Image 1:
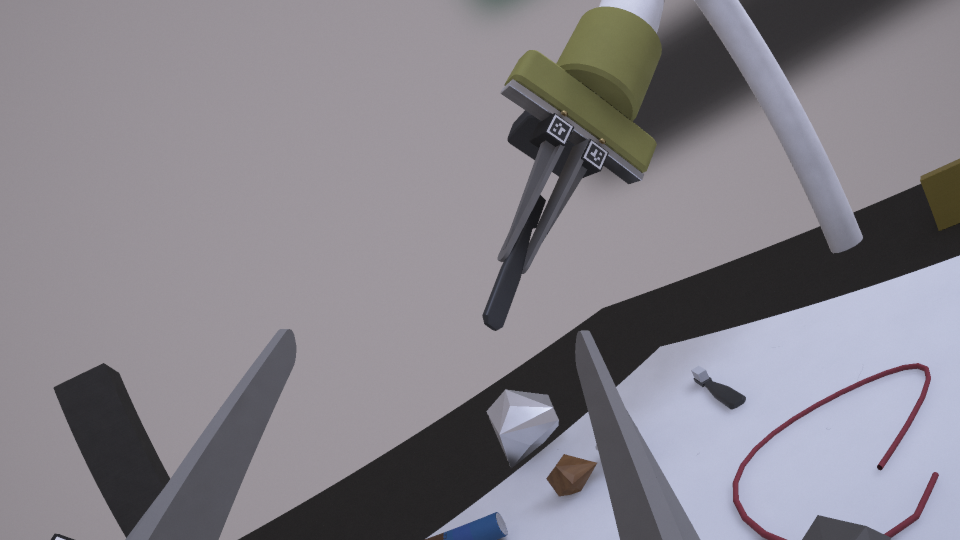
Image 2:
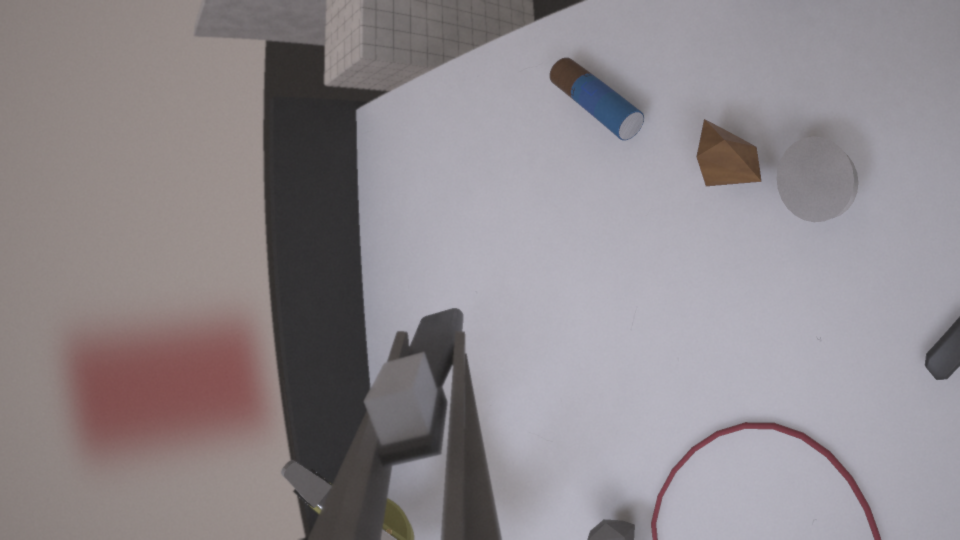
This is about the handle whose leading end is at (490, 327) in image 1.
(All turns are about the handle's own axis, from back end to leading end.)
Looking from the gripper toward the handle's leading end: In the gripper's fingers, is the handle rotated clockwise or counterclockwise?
Counterclockwise

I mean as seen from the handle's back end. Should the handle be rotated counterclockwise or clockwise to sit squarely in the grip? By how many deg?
Clockwise, 17 degrees

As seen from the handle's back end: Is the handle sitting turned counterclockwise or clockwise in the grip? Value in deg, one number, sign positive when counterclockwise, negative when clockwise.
+17
